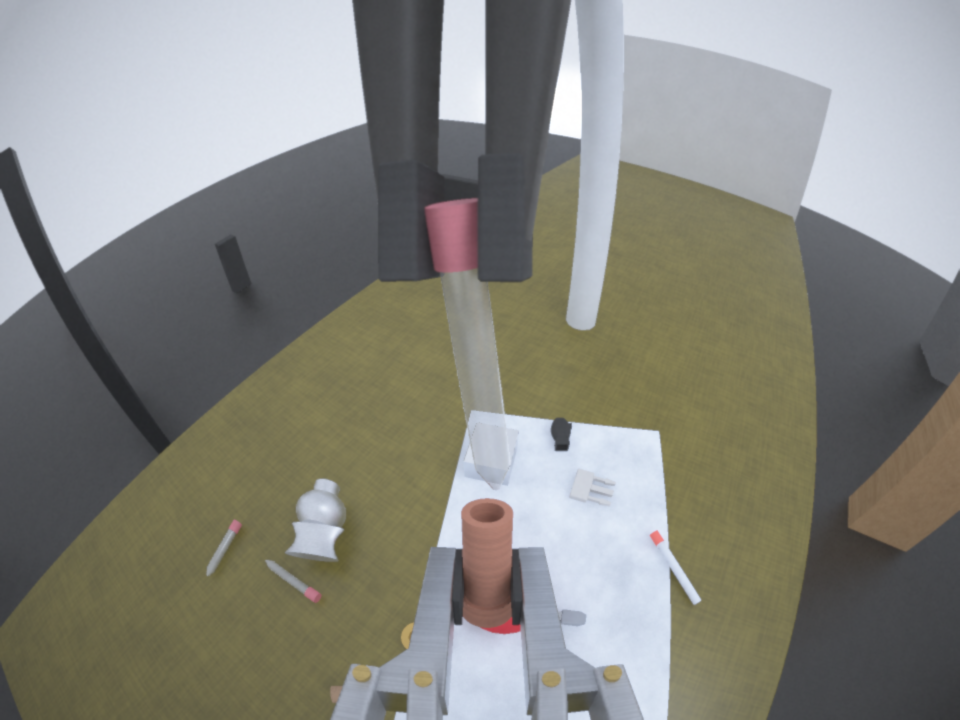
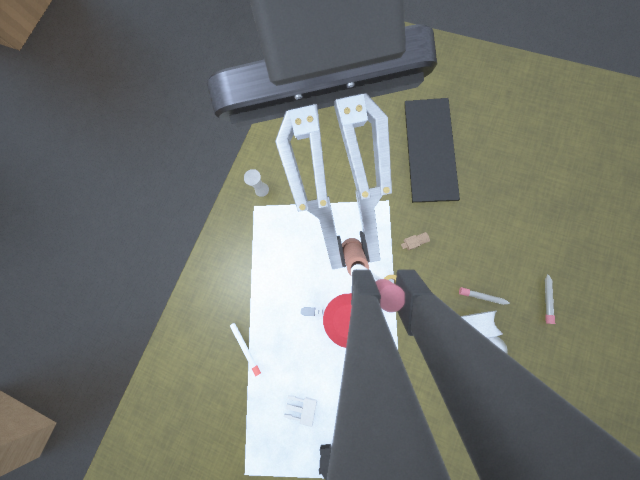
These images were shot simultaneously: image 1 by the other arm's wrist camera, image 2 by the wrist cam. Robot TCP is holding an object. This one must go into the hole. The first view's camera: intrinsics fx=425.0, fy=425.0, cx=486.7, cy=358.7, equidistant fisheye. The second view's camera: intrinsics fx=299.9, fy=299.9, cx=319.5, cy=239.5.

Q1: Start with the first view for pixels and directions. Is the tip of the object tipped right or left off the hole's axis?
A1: right

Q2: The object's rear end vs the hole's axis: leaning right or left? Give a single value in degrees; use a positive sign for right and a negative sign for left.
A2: -7

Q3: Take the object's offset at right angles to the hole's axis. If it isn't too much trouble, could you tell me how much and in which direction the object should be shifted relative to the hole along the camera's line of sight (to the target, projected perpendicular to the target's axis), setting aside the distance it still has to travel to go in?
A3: 3.8 mm away from the camera

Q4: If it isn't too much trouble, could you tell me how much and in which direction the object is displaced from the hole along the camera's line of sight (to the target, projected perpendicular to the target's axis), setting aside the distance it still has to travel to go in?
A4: 3.8 mm toward the camera

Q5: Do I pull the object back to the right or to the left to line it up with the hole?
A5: left

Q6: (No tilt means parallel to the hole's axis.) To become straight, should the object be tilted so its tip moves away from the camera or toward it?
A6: It should be tilted so its tip moves toward the camera.

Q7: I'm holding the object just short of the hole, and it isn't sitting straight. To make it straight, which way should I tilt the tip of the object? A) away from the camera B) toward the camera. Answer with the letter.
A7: B
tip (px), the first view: [496, 487]
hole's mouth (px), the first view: [487, 512]
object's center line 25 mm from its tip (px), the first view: [484, 411]
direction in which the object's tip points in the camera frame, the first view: [0.12, 0.89, 0.45]
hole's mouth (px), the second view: [358, 267]
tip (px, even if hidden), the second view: [355, 269]
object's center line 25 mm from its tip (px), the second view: [364, 276]
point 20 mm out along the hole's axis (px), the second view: [362, 279]
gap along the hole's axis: 11.1 mm
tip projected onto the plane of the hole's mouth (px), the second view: [353, 263]
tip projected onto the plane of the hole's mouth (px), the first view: [495, 519]

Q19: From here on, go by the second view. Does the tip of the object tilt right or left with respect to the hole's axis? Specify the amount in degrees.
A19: 8° left

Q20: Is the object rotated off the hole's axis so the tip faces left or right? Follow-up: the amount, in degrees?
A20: 8° left
